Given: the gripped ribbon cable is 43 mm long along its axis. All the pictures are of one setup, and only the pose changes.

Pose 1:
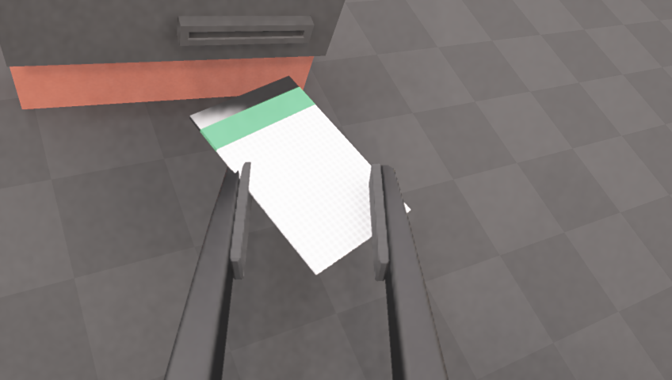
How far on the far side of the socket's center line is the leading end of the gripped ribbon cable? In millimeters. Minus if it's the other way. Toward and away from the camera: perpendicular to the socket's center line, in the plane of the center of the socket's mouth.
1.2
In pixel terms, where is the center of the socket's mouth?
(249, 35)

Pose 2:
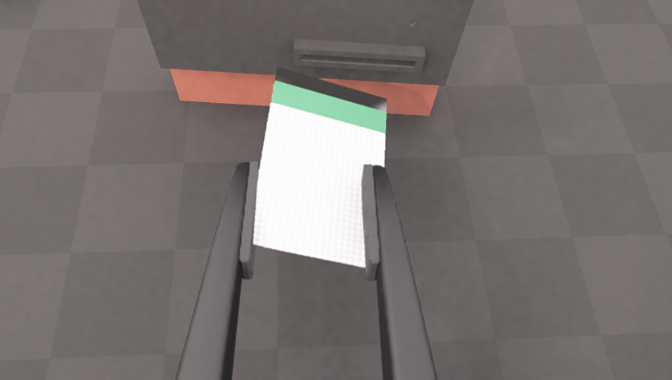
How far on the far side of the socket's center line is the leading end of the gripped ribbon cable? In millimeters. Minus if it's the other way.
-2.5
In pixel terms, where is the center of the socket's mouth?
(358, 61)

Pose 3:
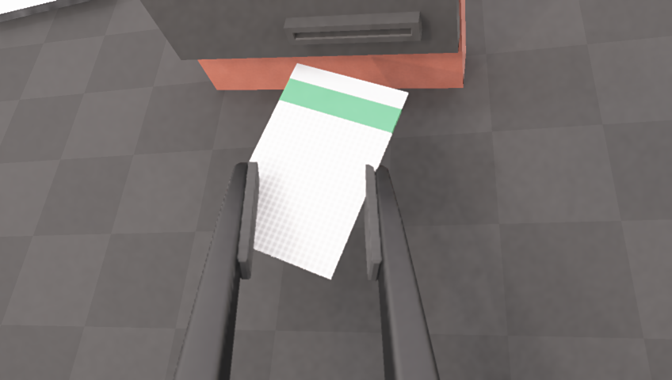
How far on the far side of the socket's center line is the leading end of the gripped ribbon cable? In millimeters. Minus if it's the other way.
0.0
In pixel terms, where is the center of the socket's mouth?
(350, 34)

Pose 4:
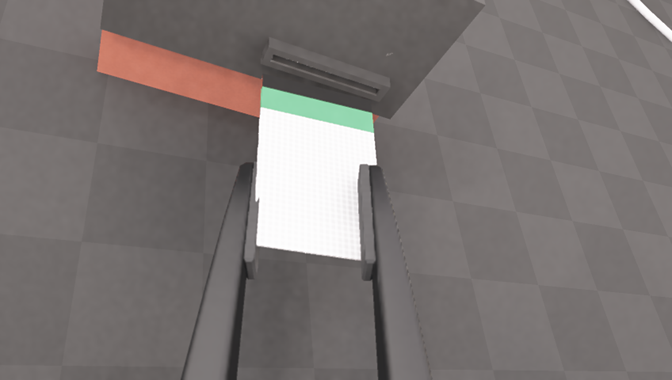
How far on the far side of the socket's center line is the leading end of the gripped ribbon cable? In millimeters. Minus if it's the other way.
-0.9
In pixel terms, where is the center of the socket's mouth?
(327, 76)

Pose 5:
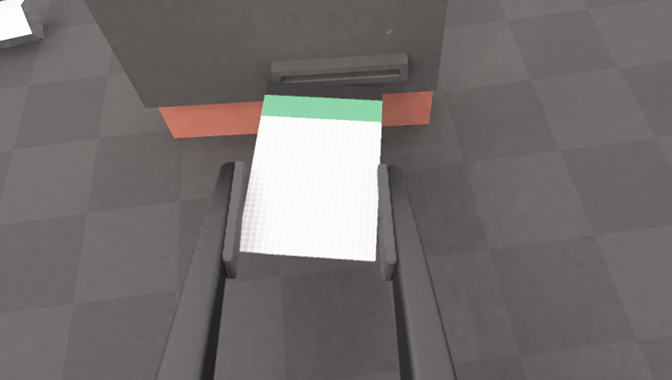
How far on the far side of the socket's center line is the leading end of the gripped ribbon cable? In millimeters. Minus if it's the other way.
0.1
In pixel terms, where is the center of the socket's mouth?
(339, 76)

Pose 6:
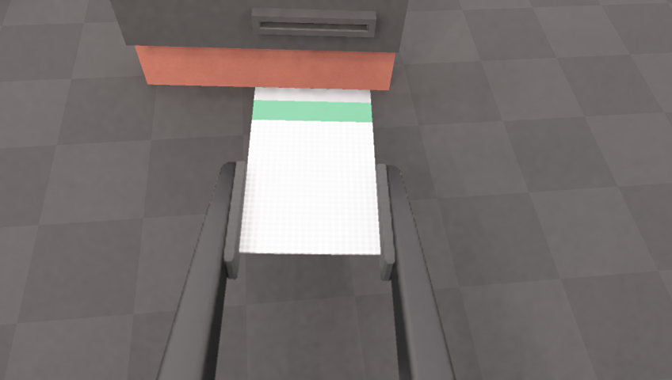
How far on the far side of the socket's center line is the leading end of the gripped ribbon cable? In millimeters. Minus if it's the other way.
0.0
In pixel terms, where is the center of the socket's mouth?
(314, 26)

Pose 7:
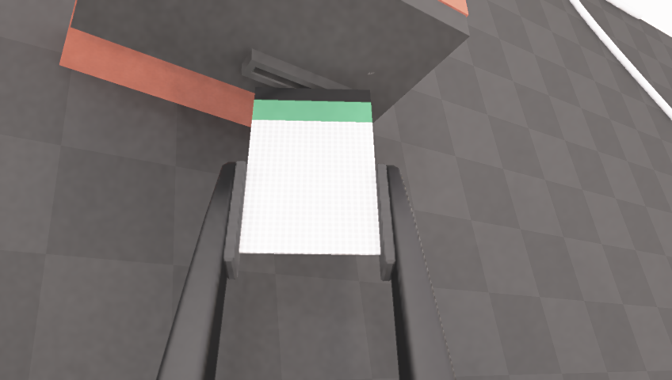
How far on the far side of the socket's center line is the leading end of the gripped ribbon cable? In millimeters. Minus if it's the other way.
-1.5
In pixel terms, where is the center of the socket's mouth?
(307, 90)

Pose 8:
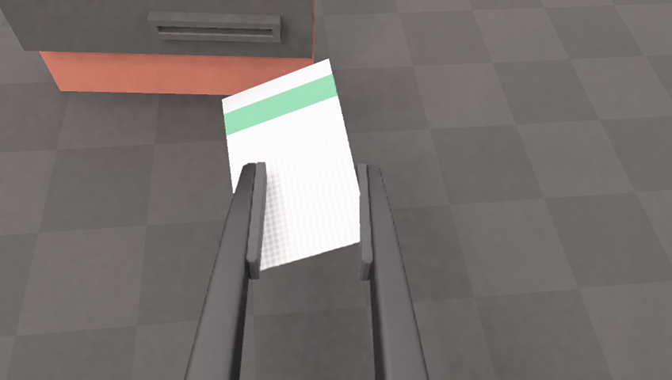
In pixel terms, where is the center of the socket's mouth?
(215, 31)
